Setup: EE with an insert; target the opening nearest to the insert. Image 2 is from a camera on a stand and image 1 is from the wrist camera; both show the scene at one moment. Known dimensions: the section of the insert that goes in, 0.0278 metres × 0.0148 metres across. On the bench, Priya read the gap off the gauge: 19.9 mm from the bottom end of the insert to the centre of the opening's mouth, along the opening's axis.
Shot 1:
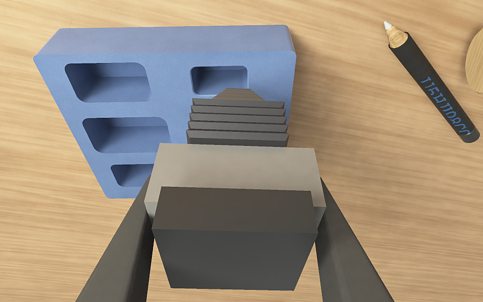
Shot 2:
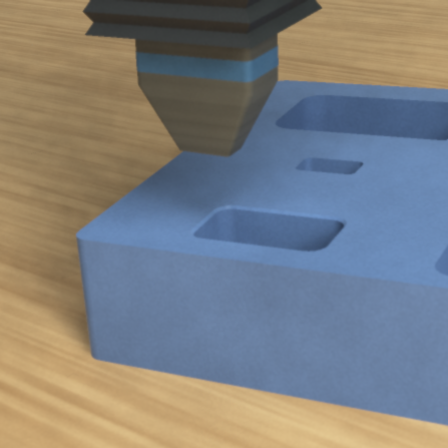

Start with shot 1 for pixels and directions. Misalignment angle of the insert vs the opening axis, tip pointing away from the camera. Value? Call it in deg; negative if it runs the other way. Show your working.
If it were straight, the insert would be seen about 35° from end-on
It's seen about 36° from end-on
Its back end leans 36 - 35 = 1° further from the camera, so its tip points nearer to the camera
Answer: -1
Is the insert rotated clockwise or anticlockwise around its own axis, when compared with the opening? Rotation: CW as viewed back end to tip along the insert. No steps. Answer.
clockwise
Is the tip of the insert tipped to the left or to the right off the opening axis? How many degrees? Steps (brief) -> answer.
Tip at [238, 93]
50 mm back along its center line: [236, 166]
If it were straight, that would be at [239, 165]
The difference has a component of 2.6 px to the left
At about 2.47 px/mm, that's 2.6 / 2.47 = 1.1 mm
Its back end leans asin(1.1 / 50) = 1° that way, so its tip points to the right
Answer: right, 1°
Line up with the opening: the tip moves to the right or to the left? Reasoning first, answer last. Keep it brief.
Tip at [238, 93], opening at [220, 81]
Gap along the axis ≈ 19.9 mm
Pushed straight in, it lands at [238, 73]
Its miss has a component of 18.1 px to the right
Scale that way ≈ 1.77 px/mm
Offset = 18.1 / 1.77 = 10.2 mm
Answer: left
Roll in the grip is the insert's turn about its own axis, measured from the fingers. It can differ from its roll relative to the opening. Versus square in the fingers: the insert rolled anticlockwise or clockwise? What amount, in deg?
0°
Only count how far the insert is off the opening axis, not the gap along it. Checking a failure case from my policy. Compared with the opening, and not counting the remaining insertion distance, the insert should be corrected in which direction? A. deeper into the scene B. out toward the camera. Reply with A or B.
A
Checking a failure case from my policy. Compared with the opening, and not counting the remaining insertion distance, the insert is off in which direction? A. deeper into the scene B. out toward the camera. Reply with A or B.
B
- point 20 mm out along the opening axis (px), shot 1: [218, 102]
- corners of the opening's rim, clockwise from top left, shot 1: [190, 67], [247, 66], [247, 94], [194, 95]
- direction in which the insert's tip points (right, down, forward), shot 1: [0.00, -0.72, 0.69]
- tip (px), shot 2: [210, 149]
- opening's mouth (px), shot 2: [268, 227]
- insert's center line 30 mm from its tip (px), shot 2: [204, 13]
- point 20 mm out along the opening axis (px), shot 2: [264, 144]
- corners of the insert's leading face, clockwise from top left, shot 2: [178, 150], [192, 141], [242, 147], [228, 157]
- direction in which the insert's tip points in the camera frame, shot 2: [0.07, 0.90, 0.44]
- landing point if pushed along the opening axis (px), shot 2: [216, 231]
